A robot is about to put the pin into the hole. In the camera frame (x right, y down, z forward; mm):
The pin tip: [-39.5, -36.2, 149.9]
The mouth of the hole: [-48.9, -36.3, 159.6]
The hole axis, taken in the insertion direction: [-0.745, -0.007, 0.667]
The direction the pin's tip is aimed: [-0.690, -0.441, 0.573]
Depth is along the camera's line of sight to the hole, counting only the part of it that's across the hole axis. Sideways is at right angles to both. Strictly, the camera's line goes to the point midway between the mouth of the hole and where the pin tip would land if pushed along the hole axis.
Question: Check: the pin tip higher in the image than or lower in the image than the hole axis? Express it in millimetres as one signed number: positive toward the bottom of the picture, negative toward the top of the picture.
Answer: -0.3
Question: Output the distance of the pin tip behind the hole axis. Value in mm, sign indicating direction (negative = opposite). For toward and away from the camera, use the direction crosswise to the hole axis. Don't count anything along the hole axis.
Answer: -0.9
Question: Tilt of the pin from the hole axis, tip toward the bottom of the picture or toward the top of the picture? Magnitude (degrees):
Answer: 24° up
